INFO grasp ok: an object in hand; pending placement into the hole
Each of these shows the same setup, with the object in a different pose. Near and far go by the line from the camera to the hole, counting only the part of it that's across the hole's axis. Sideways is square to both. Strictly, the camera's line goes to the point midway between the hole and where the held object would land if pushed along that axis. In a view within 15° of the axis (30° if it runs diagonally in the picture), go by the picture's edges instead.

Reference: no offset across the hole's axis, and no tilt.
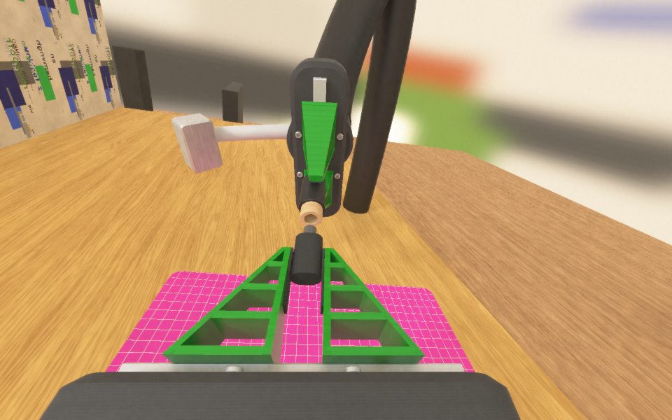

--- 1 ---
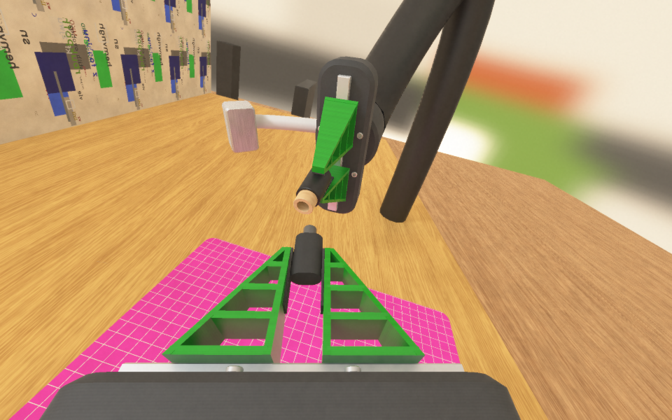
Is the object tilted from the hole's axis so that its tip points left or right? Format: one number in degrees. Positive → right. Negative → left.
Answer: -15

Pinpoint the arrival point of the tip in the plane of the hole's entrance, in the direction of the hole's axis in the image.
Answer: [319, 210]

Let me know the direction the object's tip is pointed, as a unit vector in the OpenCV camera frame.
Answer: [-0.01, -0.68, 0.73]

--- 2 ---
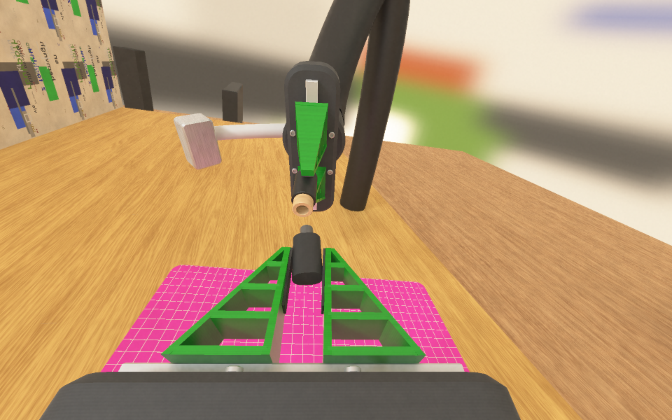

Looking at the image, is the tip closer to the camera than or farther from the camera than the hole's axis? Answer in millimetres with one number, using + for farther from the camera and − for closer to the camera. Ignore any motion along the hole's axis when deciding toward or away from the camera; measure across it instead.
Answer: -5.6

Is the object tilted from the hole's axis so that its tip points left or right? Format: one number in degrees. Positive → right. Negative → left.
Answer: -5

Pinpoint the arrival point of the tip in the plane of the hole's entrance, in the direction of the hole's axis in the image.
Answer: [308, 204]

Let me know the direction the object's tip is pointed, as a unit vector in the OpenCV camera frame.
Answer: [-0.10, -0.68, 0.72]

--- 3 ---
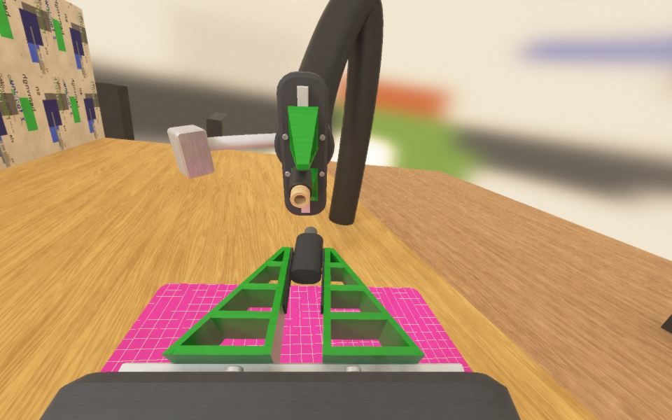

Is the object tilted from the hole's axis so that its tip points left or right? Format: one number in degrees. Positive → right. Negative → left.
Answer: 5

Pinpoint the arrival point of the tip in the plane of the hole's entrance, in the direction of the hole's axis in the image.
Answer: [310, 199]

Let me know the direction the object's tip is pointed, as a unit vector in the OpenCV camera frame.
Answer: [0.00, -0.60, 0.80]

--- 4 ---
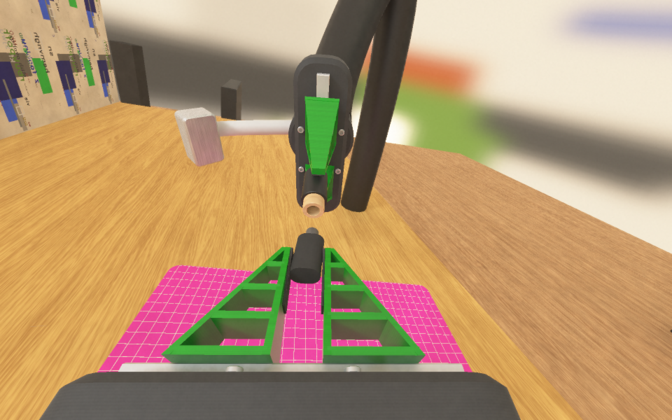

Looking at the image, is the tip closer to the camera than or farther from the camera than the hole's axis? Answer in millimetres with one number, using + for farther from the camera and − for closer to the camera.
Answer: 3.3

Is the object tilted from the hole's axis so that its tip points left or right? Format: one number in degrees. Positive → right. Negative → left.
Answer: 4

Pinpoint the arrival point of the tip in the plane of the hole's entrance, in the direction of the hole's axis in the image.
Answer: [313, 214]

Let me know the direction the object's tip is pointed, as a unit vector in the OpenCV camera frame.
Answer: [0.03, -0.57, 0.82]

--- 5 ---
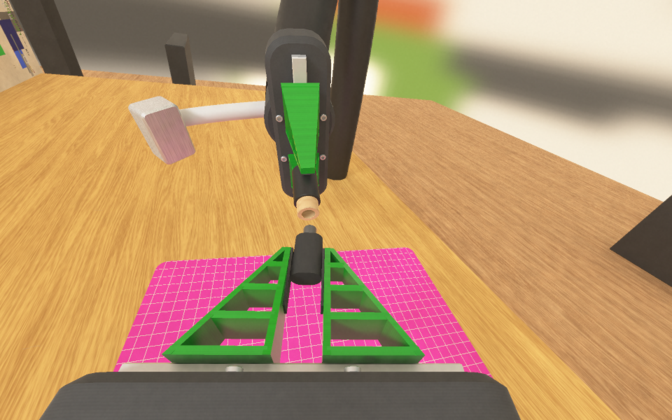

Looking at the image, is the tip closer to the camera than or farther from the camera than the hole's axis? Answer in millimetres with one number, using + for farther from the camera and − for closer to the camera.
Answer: 0.1

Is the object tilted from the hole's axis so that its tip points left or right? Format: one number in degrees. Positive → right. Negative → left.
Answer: 8

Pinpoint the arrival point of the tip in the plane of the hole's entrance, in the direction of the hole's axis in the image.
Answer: [308, 214]

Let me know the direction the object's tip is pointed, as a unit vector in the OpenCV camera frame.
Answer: [-0.01, -0.68, 0.73]
